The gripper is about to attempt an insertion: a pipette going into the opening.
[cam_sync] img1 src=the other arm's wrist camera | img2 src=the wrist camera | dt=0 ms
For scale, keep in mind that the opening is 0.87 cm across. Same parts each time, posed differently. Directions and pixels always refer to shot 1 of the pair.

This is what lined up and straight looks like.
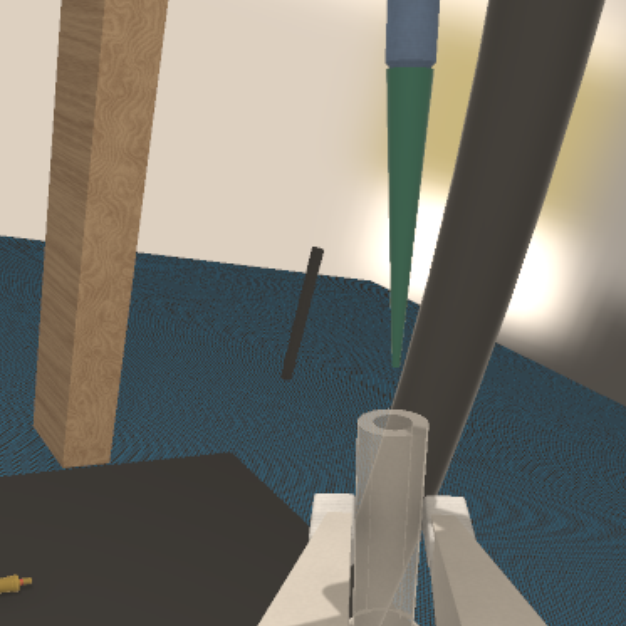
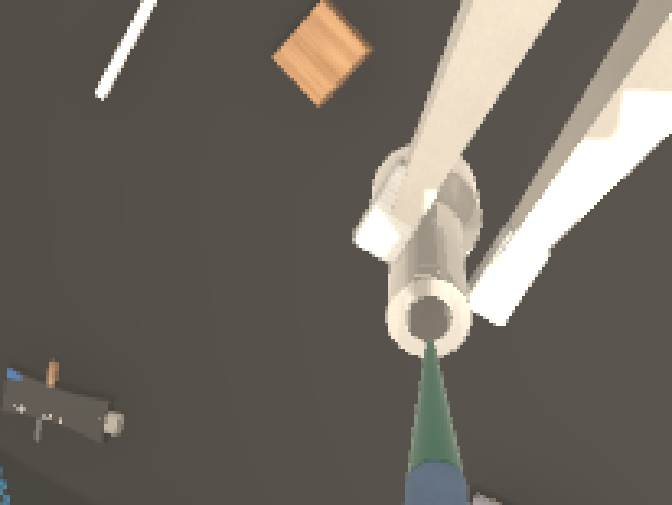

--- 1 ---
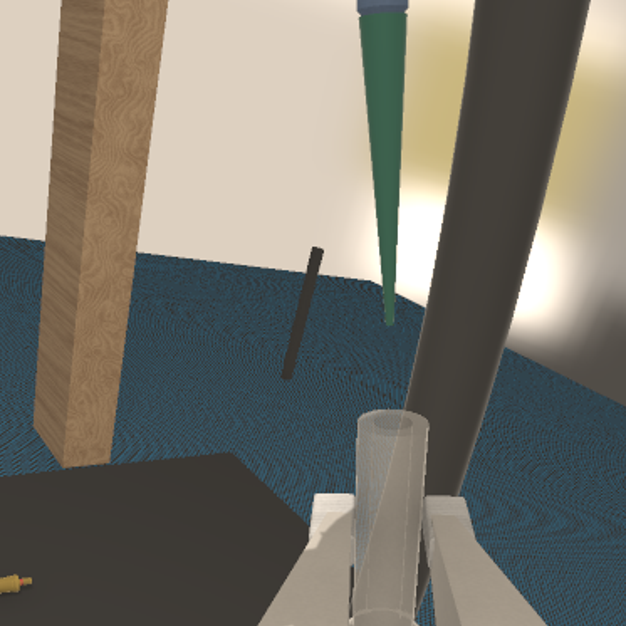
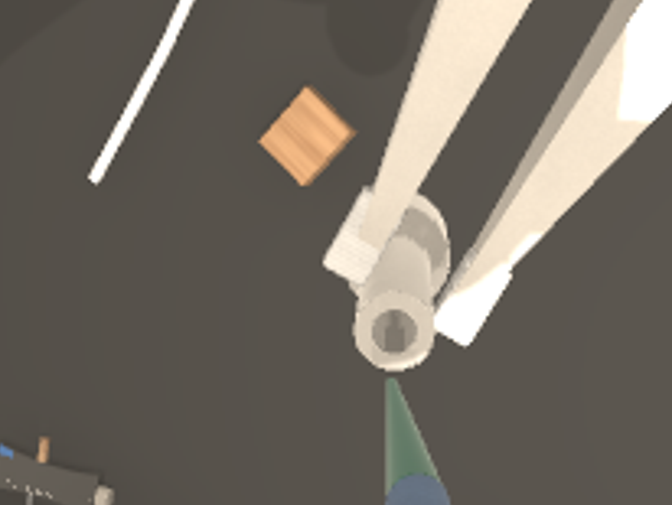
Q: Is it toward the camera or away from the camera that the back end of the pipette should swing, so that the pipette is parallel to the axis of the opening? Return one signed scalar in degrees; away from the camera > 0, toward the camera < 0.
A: 2
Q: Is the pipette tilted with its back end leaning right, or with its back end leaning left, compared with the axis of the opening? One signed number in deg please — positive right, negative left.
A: -4
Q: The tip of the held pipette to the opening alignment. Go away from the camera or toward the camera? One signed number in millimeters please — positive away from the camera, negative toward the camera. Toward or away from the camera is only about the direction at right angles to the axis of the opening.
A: -3.2
